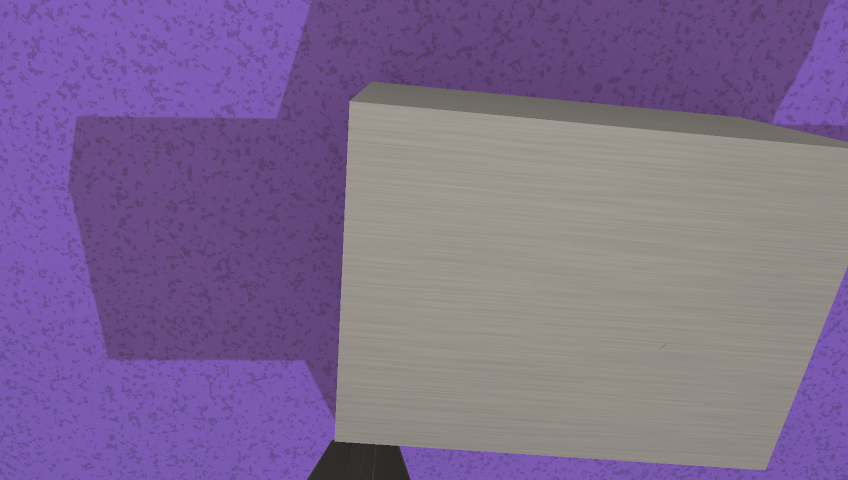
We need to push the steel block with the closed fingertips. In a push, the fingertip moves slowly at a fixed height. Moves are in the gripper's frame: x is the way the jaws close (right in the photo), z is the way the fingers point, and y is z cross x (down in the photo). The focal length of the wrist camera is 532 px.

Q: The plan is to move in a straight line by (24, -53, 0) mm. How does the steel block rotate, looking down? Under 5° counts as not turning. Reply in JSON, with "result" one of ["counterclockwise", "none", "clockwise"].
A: {"result": "clockwise"}
